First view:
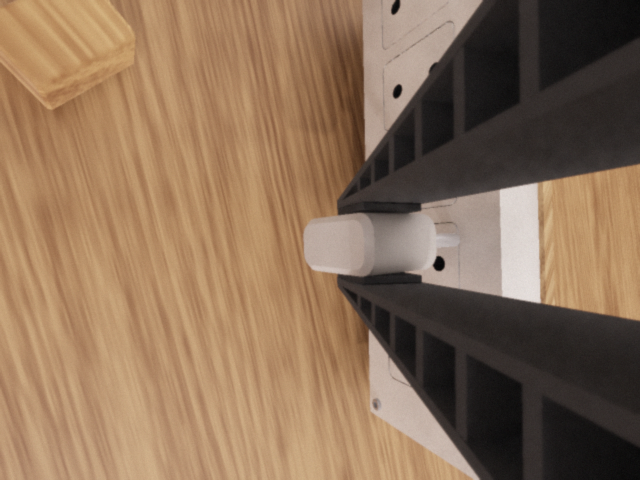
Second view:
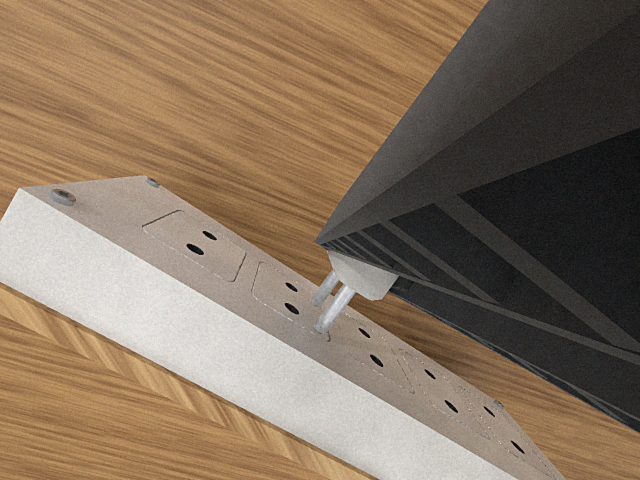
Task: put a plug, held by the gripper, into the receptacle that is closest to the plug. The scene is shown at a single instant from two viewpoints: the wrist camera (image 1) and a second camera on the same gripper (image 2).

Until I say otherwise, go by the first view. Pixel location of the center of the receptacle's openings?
(418, 262)
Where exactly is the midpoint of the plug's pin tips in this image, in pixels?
(432, 240)
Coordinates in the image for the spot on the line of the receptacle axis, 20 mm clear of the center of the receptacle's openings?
(378, 265)
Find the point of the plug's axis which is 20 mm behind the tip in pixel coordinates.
(391, 242)
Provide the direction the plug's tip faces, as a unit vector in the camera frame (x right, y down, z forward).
[0.86, -0.03, 0.52]
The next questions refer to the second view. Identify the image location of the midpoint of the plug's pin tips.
(316, 316)
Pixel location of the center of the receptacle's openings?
(291, 297)
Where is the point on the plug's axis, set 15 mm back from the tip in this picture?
(342, 279)
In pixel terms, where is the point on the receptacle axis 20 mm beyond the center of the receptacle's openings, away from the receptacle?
(325, 251)
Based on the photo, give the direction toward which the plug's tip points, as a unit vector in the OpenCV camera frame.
[-0.56, 0.81, 0.15]
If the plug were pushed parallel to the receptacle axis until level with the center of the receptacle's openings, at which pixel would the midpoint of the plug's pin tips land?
(313, 320)
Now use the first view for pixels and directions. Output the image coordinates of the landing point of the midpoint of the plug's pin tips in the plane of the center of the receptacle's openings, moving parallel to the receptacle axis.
(436, 239)
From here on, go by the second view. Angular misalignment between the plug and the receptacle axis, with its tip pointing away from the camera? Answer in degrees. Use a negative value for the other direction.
1
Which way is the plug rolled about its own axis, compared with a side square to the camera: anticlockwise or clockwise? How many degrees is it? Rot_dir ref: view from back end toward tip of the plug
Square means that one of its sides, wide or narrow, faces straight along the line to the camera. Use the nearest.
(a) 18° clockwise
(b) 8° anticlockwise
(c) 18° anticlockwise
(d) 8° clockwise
c
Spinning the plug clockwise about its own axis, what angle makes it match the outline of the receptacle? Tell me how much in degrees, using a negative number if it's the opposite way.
-1
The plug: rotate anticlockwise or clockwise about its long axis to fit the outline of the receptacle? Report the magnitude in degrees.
1° anticlockwise
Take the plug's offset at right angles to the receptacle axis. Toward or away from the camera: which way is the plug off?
Toward the camera
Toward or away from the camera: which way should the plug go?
Away from the camera
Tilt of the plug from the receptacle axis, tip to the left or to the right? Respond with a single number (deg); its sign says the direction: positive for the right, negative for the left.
1
